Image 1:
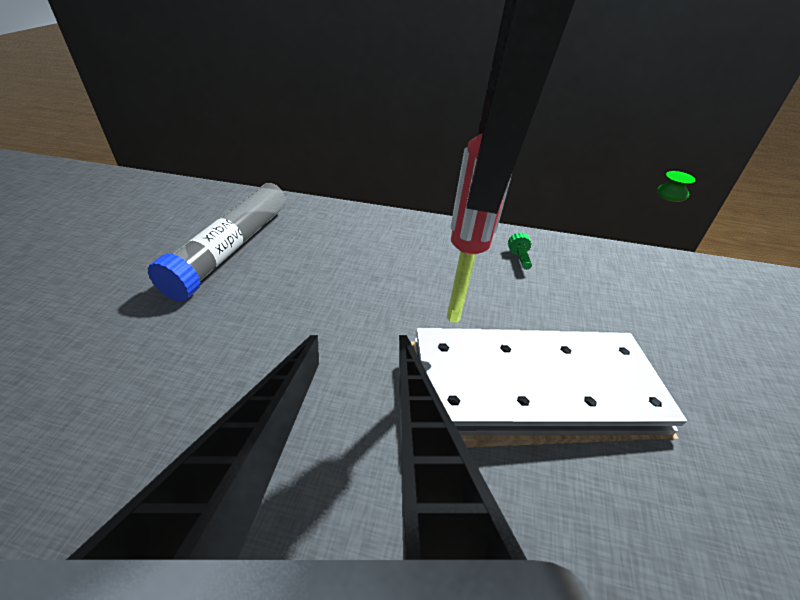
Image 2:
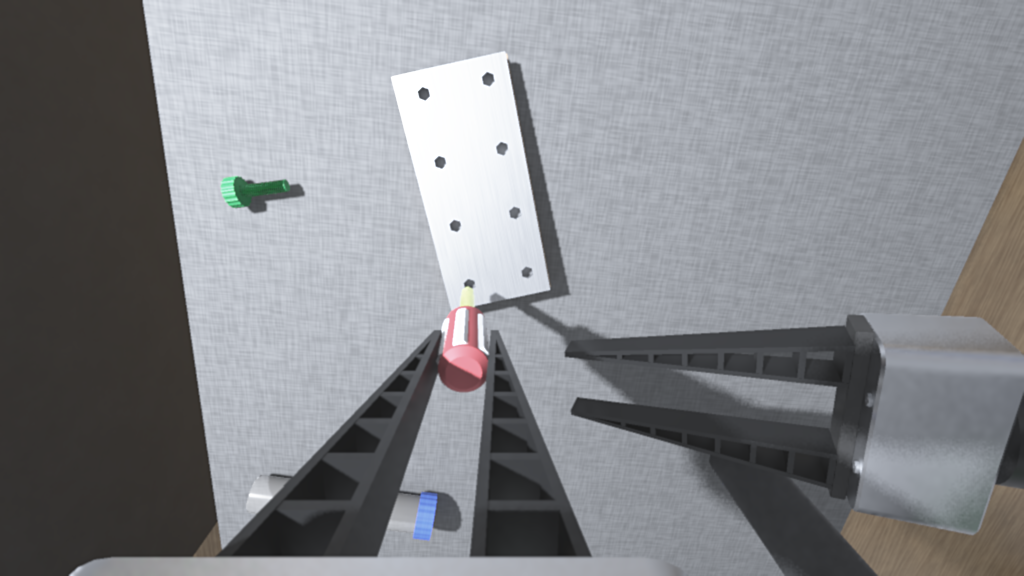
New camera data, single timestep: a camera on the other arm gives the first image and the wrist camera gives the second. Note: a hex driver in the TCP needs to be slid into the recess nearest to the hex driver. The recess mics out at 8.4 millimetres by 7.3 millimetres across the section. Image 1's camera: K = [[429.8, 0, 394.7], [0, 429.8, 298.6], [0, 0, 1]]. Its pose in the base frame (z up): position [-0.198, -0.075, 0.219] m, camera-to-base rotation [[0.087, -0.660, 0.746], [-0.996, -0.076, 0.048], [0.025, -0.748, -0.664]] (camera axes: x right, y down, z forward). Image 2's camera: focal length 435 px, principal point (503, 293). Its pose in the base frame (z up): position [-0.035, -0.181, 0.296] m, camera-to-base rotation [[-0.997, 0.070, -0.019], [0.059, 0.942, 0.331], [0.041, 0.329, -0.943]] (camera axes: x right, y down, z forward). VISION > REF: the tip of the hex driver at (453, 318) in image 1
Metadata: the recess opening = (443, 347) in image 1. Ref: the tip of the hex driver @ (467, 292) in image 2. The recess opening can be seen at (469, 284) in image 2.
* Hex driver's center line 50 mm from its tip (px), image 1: (469, 247)
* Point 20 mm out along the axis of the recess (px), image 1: (449, 324)
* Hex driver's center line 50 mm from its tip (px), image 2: (466, 321)
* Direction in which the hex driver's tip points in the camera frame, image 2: [-0.06, -0.29, 0.96]
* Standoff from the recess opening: 24.9 mm
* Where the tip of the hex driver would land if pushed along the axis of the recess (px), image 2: (469, 282)
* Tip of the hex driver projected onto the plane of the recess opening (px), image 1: (445, 347)
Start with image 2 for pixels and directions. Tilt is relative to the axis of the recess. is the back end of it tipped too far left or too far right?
right
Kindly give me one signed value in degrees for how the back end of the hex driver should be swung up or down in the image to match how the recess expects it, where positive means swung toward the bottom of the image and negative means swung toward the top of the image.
-2°
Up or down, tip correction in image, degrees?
Down 2°
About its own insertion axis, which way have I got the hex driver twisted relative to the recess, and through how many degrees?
Clockwise, through 12 degrees.
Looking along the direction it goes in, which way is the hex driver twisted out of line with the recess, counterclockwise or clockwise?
It's twisted 12° clockwise out of line.
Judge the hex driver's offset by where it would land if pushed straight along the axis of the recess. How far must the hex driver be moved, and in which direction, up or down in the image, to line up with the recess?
1.4 mm down
